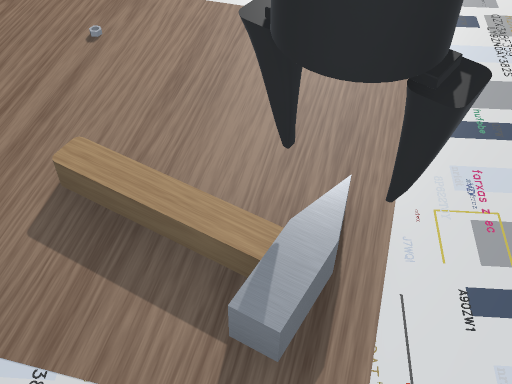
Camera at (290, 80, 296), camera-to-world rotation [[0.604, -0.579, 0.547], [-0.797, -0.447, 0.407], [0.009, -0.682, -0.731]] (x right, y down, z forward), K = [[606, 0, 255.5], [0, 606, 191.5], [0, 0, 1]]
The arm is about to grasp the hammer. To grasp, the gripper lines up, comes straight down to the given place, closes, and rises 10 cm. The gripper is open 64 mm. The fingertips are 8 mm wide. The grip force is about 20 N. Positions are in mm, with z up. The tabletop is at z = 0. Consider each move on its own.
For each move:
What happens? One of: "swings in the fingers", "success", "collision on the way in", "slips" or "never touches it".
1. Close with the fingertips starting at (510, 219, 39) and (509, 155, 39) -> never touches it
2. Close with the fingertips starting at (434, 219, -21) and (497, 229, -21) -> collision on the way in
